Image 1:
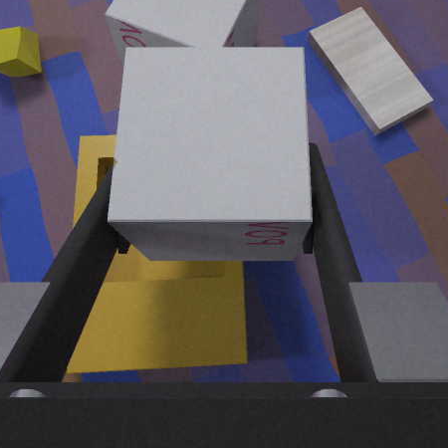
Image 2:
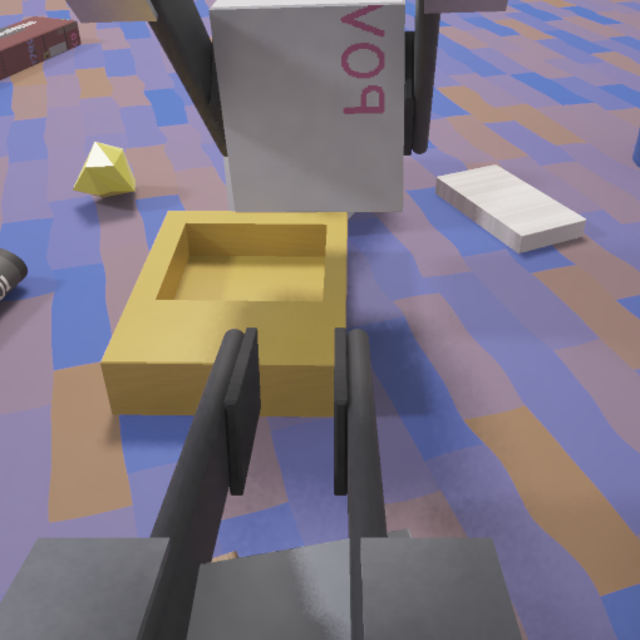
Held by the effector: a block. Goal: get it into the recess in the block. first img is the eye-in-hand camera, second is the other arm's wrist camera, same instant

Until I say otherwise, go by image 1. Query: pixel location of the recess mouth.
(159, 214)

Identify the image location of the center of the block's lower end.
(223, 192)

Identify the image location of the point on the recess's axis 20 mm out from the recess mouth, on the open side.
(151, 199)

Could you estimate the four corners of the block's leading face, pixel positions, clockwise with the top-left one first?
(161, 131), (287, 131), (291, 259), (151, 259)

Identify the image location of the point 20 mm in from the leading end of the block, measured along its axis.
(219, 170)

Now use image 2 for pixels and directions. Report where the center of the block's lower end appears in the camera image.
(325, 178)

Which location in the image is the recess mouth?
(248, 259)

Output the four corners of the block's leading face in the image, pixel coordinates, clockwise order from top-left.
(261, 151), (401, 149), (401, 211), (237, 212)

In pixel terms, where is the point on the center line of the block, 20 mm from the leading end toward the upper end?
(321, 105)

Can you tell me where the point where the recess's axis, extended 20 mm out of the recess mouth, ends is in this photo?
(243, 195)

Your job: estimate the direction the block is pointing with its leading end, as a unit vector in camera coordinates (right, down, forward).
[0.04, 0.82, 0.58]

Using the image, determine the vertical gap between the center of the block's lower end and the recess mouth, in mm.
25.3

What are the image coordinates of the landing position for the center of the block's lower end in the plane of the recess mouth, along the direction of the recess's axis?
(326, 260)

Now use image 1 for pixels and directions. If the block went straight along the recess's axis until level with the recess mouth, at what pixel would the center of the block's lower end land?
(223, 212)

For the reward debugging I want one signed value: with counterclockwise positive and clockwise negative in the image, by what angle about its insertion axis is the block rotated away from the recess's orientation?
-3°

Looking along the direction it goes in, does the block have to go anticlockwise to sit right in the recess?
Yes

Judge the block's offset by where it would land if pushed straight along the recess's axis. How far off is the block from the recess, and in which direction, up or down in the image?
1.0 mm up

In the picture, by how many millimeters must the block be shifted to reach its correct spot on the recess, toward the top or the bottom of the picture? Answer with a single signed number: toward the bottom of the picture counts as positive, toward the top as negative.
+1.0 mm

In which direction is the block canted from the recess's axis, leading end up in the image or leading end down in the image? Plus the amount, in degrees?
0 degrees

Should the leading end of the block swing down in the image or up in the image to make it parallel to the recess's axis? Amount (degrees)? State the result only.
0 degrees

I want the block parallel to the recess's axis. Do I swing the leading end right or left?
Left

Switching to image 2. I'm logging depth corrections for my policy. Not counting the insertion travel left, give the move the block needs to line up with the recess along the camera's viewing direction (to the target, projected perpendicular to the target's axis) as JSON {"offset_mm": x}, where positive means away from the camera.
{"offset_mm": 2.3}

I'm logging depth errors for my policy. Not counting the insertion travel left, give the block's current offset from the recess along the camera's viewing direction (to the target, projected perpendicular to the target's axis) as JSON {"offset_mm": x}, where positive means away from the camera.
{"offset_mm": -2.3}

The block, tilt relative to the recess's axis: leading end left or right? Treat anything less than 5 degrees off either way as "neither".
neither

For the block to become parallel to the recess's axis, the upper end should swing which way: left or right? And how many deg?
2 degrees right
